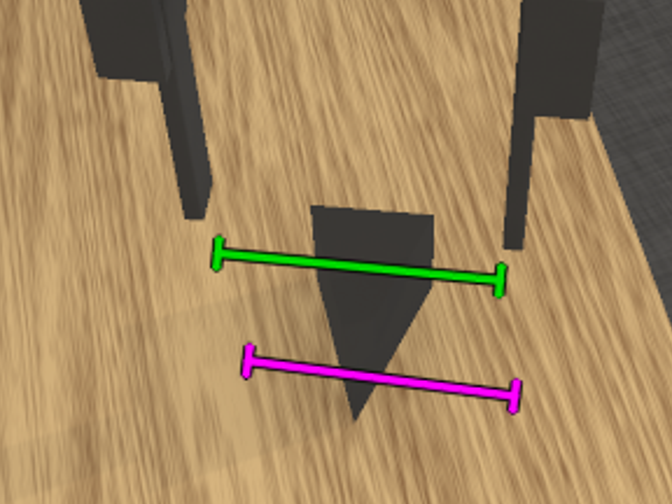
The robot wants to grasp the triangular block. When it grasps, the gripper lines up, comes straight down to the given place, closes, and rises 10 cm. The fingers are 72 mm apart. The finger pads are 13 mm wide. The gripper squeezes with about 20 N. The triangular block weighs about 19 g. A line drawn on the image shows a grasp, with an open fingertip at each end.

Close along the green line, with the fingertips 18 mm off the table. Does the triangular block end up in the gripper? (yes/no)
yes
